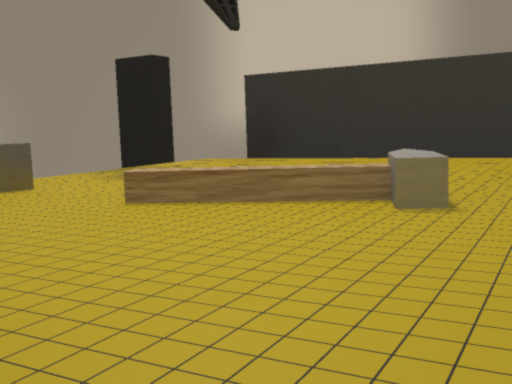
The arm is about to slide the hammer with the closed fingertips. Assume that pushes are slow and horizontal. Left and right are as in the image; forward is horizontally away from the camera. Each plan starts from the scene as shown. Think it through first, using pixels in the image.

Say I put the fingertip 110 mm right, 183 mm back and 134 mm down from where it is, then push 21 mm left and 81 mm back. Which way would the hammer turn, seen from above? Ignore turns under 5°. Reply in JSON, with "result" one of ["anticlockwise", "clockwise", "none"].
Center of mass: (397, 176)
Path: (392, 176) to (390, 190)
Looking along the push, its line passes 4 mm right of the center of mass.
The fingertip meets that side 78° from head-on, so it slides along it, and the force ends up right of the center of mass.
That turns it counterclockwise.
Answer: {"result": "anticlockwise"}

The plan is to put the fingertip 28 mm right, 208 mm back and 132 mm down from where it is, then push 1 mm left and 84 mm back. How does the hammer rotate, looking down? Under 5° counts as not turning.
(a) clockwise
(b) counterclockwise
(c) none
Center of mass: (397, 176)
Path: (275, 180) to (277, 196)
Looking along the push, its line passes 68 mm right of the center of mass.
Pushing on the right turns it counterclockwise.
Answer: b

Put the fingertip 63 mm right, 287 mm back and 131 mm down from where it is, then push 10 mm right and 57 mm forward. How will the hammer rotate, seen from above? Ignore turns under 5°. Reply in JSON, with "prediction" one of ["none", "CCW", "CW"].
Center of mass: (397, 176)
Path: (348, 192) to (349, 180)
Looking along the push, its line passes 27 mm left of the center of mass.
Pushing on the left turns it clockwise.
Answer: {"prediction": "CW"}
